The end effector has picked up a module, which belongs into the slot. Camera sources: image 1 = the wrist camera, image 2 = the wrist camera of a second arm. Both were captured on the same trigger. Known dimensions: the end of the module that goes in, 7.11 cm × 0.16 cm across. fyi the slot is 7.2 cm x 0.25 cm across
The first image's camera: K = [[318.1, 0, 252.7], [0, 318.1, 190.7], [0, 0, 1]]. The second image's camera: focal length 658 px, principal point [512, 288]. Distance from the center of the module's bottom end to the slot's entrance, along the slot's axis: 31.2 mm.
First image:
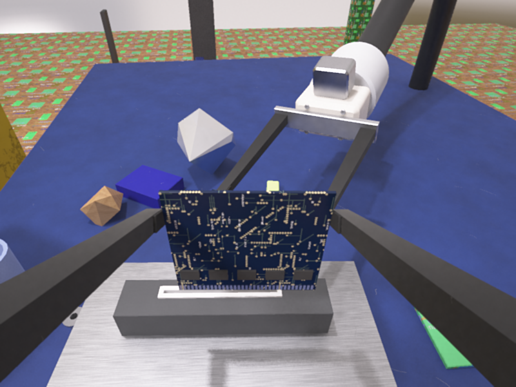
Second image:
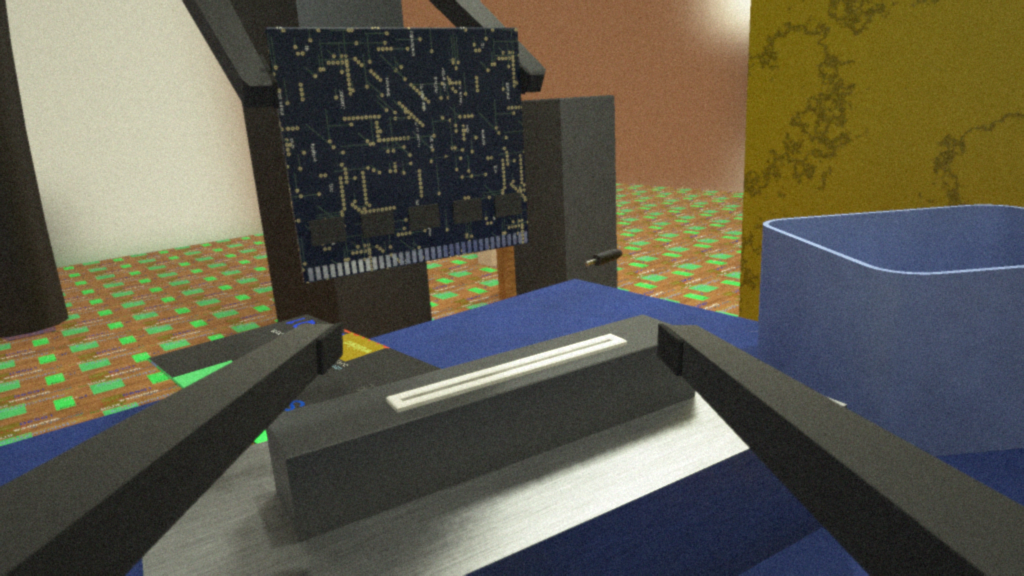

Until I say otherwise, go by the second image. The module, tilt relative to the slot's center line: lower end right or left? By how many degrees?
0°
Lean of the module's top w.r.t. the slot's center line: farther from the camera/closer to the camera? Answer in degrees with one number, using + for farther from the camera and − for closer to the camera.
0
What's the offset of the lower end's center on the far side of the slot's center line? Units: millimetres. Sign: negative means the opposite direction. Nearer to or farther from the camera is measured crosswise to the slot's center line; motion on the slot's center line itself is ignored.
11
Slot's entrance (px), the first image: [220, 290]
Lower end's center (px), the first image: [247, 288]
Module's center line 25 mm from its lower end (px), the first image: [247, 257]
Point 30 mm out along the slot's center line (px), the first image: [218, 259]
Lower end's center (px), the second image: [425, 261]
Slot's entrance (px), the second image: [515, 366]
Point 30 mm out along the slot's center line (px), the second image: [509, 267]
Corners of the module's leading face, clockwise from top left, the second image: [308, 281], [522, 243], [525, 243], [309, 282]
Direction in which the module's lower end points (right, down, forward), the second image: [0.06, 0.96, 0.27]
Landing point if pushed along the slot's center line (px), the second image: [434, 359]
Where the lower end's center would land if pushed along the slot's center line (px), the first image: [247, 320]
